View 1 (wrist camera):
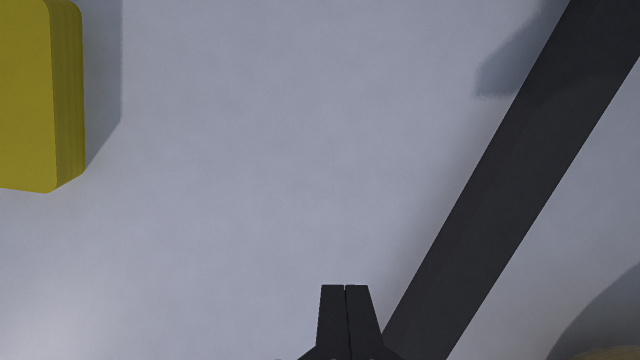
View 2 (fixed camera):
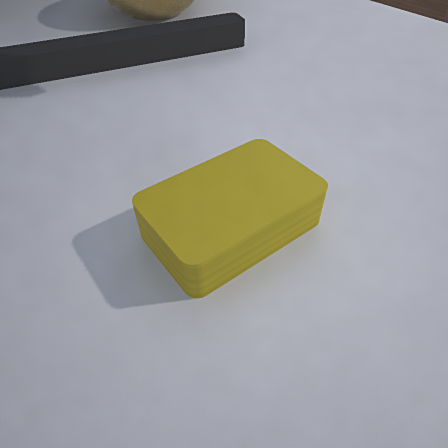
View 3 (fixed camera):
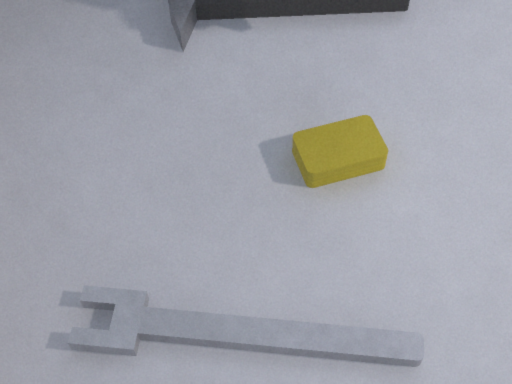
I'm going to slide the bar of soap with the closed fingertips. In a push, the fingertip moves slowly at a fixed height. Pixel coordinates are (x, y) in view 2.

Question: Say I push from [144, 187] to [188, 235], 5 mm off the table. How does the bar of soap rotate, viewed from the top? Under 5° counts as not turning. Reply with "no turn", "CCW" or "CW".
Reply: CCW
